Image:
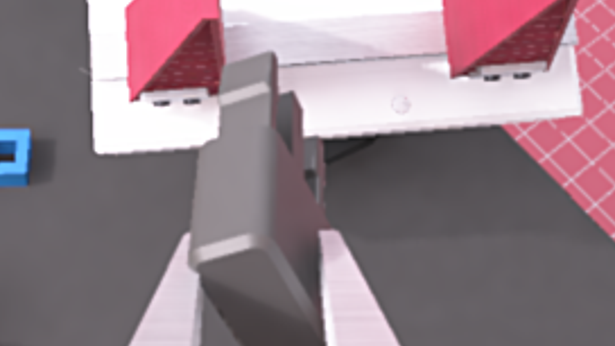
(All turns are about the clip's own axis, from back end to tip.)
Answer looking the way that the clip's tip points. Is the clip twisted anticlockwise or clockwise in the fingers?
Anticlockwise
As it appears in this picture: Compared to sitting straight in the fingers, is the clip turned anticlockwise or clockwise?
Anticlockwise
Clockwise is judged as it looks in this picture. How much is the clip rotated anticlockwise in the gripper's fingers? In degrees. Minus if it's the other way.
+23
